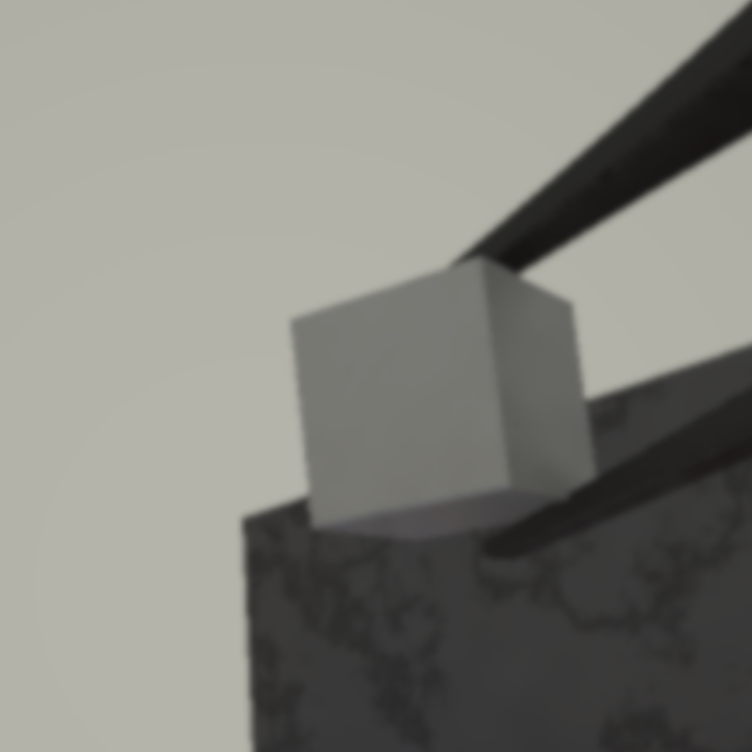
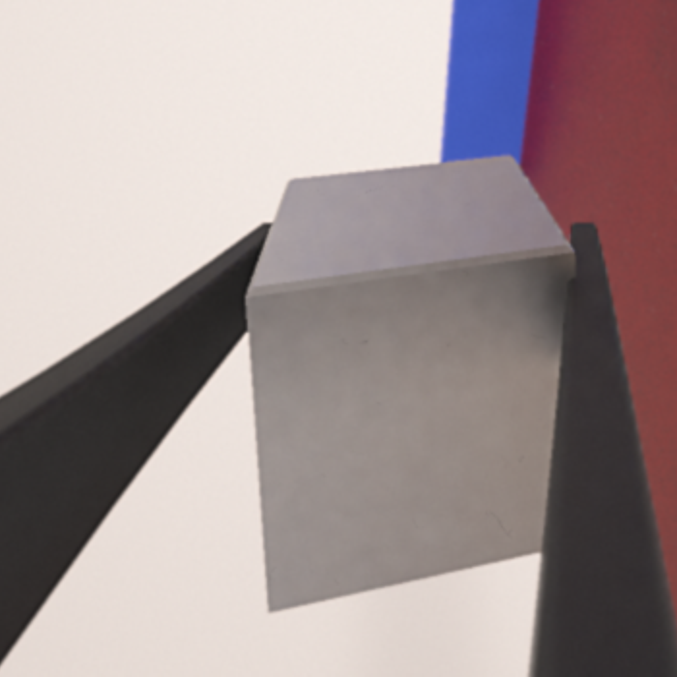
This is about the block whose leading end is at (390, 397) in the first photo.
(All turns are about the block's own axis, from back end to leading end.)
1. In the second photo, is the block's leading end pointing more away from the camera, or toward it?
away
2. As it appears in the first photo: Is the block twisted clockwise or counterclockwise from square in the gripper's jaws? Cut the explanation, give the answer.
clockwise
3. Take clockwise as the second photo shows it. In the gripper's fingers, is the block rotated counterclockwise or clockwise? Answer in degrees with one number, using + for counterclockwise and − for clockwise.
18
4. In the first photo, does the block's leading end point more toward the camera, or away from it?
toward
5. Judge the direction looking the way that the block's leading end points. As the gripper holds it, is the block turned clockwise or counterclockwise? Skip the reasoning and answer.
counterclockwise
